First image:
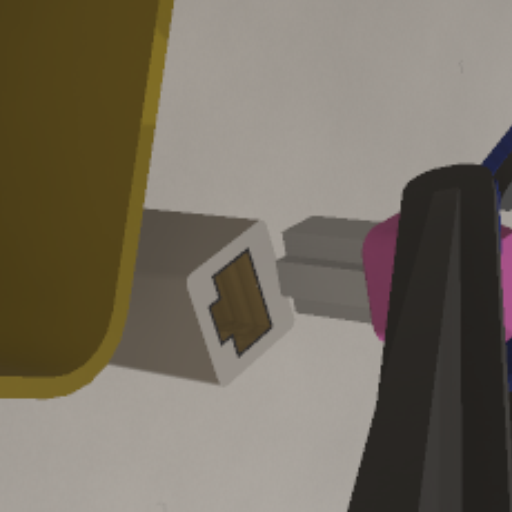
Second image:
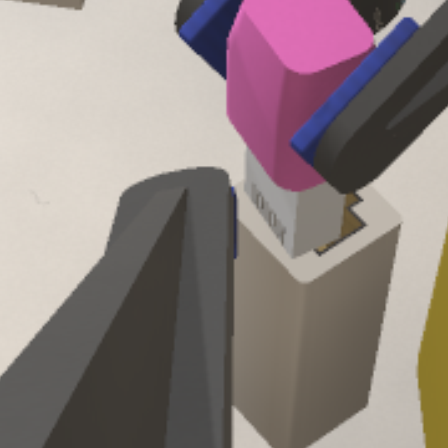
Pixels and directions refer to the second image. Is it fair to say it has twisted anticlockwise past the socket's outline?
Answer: No
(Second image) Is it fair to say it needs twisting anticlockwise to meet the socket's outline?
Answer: Yes
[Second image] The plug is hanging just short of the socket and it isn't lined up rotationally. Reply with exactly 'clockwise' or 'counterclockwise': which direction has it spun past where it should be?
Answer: clockwise
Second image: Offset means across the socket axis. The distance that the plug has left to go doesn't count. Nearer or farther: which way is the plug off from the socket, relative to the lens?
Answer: Nearer
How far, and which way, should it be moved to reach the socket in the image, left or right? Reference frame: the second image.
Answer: 2.3 mm right
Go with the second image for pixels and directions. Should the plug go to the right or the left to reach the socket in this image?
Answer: The right
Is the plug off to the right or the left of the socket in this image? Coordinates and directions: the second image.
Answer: The left
